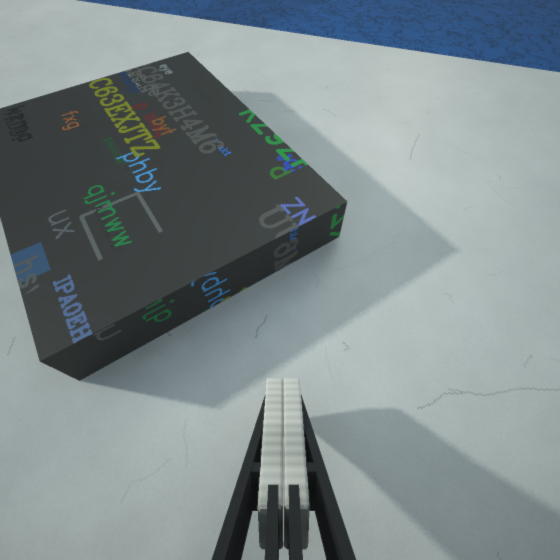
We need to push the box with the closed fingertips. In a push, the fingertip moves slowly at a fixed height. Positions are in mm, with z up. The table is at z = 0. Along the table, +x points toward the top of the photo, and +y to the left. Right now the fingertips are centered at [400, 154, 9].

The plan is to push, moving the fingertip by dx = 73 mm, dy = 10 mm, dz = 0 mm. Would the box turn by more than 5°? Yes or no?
Yes

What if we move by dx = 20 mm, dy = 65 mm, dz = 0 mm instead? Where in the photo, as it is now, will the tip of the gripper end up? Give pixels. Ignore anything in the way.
[94, 335]

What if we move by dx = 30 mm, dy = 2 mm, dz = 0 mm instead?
[278, 307]

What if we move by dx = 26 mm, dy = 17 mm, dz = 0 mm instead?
[234, 317]
